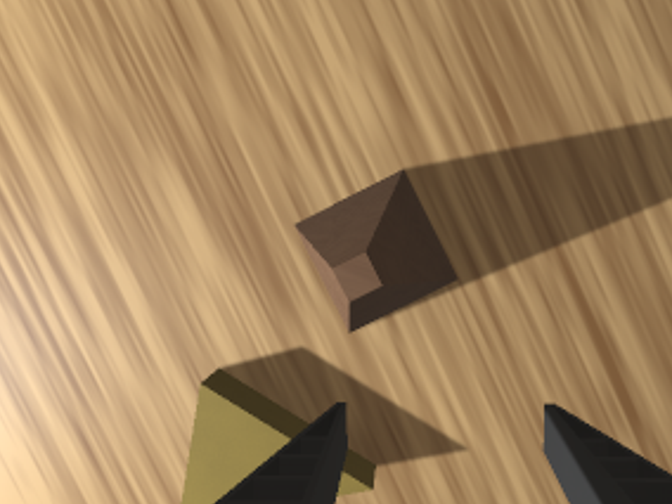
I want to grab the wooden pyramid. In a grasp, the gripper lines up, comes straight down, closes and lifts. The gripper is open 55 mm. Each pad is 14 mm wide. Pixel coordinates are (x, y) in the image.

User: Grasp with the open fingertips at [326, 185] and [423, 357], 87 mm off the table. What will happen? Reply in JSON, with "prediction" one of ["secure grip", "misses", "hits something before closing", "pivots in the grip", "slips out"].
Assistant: {"prediction": "secure grip"}
